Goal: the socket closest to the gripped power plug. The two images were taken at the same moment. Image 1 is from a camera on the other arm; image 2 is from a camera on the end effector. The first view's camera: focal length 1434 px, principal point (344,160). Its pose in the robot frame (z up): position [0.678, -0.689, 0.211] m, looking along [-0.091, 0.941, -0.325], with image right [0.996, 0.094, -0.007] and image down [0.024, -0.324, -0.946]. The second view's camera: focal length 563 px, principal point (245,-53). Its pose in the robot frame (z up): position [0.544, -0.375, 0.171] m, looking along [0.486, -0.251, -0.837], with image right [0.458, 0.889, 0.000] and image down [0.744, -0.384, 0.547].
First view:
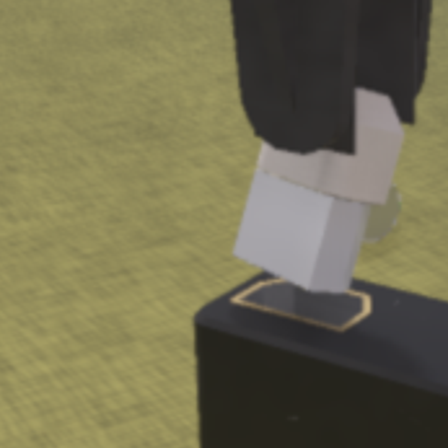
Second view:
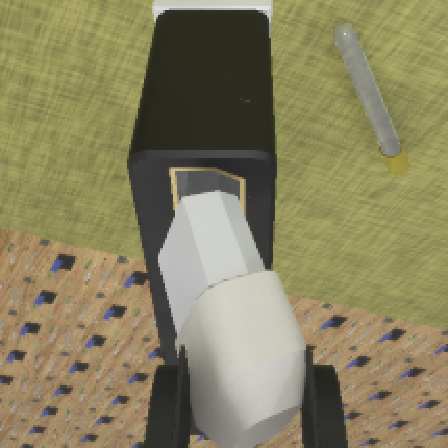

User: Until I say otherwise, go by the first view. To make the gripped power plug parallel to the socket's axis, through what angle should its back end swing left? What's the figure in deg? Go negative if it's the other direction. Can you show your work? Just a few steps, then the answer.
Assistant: Tip at (295,276)
20 mm back along its center line: (322,175)
If it were straight, that would be at (293,177)
The difference has a component of 29.6 px right
At about 5.28 px/mm, that's 29.6 / 5.28 = 5.6 mm
Its back end leans asin(5.6 / 20) = 16° that way, so its tip points left
Answer: +16

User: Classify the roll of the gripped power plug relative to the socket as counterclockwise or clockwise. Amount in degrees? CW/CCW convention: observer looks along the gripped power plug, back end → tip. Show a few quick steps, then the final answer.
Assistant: Across its tip, its midline runs from (268,272) to (320,279)
Matched to the socket, that would run from (276,275) to (313,276)
So it's rolled about 17° clockwise
Answer: Clockwise, 17°

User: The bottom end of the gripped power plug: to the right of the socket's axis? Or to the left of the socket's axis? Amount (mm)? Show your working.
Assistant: Tip at (295,276), socket at (308,300)
Gap along the axis ≈ 5.5 mm
Pushed straight in, it lands at (295,302)
Its miss has a component of 12.7 px left
Scale that way ≈ 5.17 px/mm
Offset = 12.7 / 5.17 = 2.5 mm
Answer: Left, 2.5 mm

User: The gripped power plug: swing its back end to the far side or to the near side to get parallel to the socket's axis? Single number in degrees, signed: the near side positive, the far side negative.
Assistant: +15
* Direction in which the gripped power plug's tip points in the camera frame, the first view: [-0.27, 0.96, 0.06]
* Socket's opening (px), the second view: (209,202)
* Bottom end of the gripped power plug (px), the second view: (198,221)
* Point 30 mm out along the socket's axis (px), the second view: (200,353)
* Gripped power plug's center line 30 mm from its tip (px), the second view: (248,377)
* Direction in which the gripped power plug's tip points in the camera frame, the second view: [-0.36, -0.58, 0.73]
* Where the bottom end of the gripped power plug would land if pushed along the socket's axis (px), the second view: (200,198)

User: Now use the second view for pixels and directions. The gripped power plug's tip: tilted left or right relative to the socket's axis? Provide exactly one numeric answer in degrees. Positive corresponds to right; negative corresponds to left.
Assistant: -22

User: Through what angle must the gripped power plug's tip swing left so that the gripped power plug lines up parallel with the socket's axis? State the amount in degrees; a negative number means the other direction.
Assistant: -22
